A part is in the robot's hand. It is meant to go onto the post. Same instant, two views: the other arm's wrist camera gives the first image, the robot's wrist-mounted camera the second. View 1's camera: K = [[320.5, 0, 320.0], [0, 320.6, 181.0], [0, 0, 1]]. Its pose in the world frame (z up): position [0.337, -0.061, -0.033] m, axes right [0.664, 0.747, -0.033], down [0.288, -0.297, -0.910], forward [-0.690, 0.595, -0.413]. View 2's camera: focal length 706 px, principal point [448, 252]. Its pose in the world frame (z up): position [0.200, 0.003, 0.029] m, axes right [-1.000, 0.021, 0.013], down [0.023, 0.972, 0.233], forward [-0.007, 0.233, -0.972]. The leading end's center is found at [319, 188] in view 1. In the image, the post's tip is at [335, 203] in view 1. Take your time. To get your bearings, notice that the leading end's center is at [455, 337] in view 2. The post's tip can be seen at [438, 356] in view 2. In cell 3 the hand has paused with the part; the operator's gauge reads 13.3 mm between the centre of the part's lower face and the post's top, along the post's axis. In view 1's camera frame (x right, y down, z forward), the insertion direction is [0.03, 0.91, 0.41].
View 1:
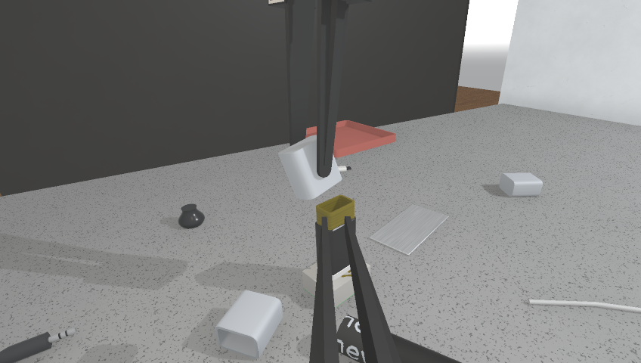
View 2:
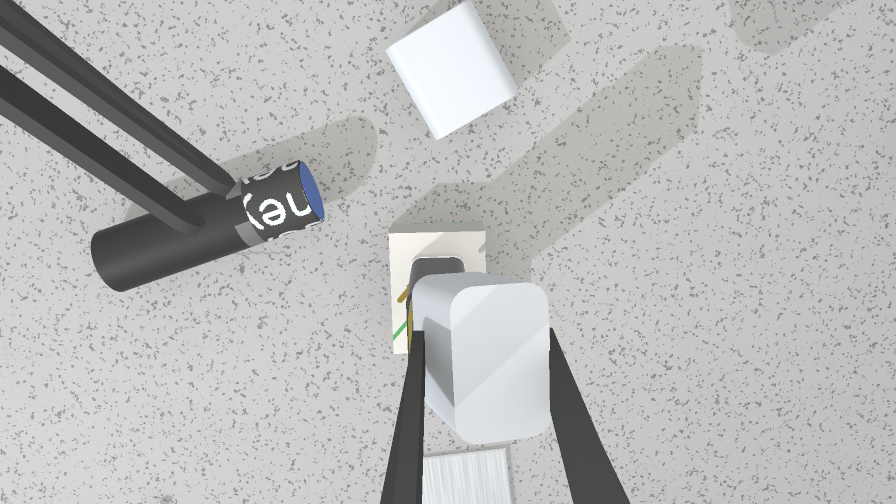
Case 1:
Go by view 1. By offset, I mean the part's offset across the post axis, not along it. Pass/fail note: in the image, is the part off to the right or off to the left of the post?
Off to the left
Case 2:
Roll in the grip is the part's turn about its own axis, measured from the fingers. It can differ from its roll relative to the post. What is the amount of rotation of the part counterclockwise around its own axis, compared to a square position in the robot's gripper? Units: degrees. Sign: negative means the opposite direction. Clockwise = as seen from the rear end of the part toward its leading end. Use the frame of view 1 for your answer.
1.5
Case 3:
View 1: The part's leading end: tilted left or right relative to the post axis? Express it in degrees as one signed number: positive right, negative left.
18.1
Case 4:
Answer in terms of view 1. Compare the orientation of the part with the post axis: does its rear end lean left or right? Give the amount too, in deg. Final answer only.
18.1° left
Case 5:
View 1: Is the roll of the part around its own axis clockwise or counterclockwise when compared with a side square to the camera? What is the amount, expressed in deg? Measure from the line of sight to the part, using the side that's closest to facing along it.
33.1° counterclockwise
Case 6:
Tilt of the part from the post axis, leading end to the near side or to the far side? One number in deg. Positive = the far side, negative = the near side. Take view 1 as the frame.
-4.6
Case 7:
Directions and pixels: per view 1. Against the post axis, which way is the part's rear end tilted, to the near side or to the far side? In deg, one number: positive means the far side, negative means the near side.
4.6
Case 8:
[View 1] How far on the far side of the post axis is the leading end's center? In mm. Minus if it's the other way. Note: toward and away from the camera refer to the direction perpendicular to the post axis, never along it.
-3.7
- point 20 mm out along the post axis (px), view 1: [335, 175]
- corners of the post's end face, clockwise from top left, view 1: [314, 206], [340, 194], [356, 201], [329, 214]
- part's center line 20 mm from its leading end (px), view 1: [308, 159]
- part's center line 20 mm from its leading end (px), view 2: [483, 352]
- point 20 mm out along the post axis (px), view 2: [438, 391]
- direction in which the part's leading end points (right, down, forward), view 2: [-0.27, -0.04, 0.96]
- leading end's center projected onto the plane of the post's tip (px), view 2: [454, 318]
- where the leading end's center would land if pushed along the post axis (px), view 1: [320, 206]
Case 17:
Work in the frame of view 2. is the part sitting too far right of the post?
yes
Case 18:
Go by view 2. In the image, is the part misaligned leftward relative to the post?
No
